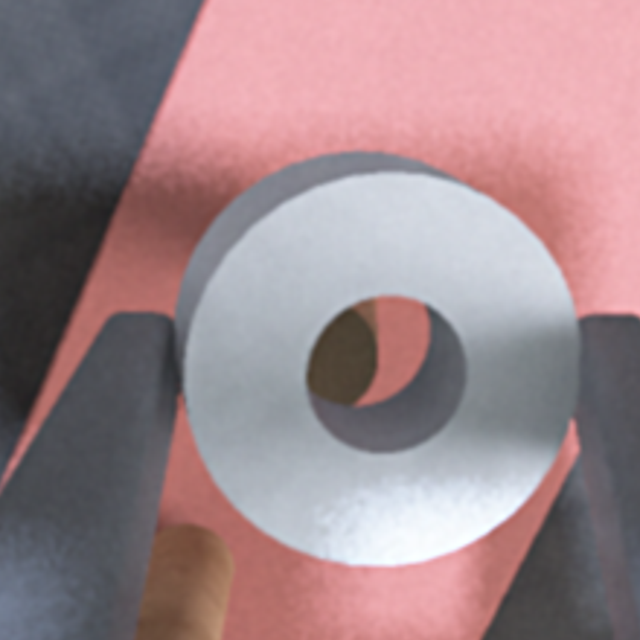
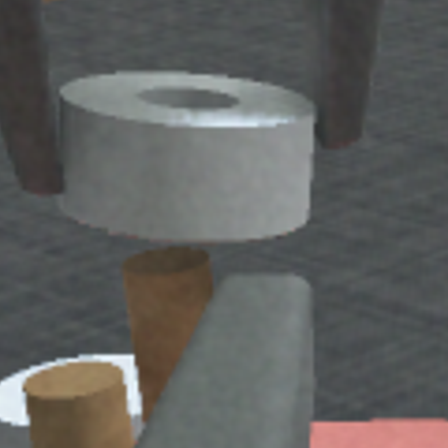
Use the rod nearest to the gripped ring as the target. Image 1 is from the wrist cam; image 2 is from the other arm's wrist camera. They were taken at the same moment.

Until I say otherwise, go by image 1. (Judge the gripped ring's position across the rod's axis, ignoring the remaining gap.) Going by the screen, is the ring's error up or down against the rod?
The error is up on the screen.

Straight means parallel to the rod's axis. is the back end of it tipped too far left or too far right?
right

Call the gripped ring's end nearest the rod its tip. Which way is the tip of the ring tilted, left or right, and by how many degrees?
Left, 10 degrees

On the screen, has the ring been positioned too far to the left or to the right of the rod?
It has been positioned too far to the right.
